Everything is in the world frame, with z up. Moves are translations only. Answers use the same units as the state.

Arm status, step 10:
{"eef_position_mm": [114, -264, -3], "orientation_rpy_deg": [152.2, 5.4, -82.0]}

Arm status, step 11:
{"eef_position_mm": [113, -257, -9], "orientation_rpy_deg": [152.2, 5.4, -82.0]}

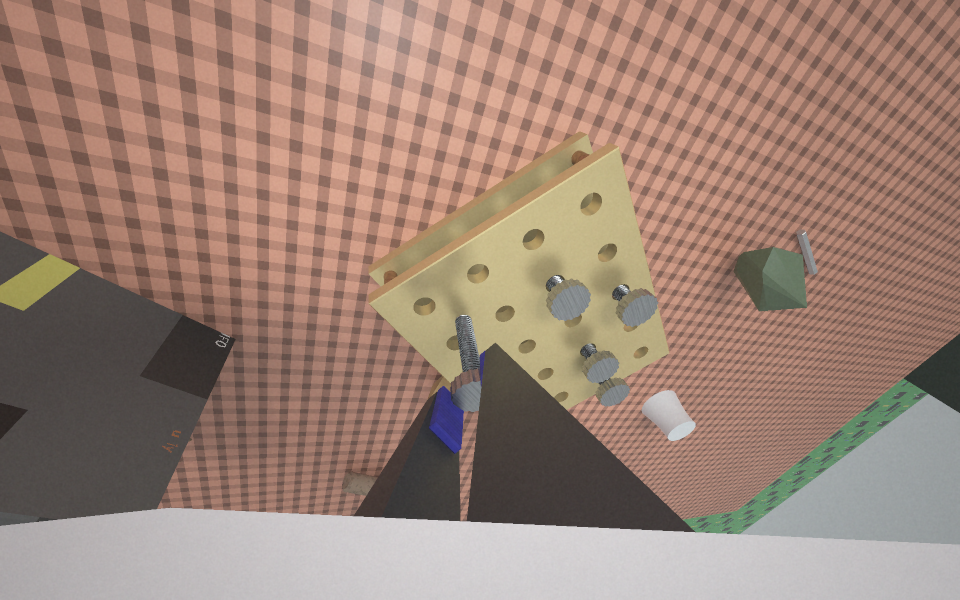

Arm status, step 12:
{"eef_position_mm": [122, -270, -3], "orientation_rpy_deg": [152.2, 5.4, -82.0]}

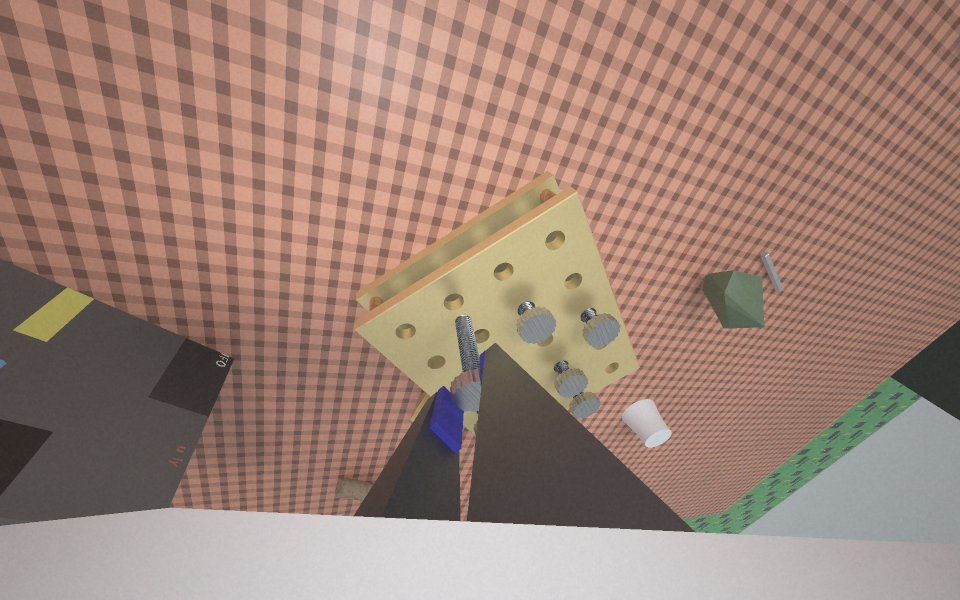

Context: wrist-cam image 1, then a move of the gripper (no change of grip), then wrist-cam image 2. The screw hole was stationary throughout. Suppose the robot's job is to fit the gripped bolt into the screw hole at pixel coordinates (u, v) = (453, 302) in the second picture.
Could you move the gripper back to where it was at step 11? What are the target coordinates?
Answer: [113, -257, -9]
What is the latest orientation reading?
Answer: [152.2, 5.4, -82.0]
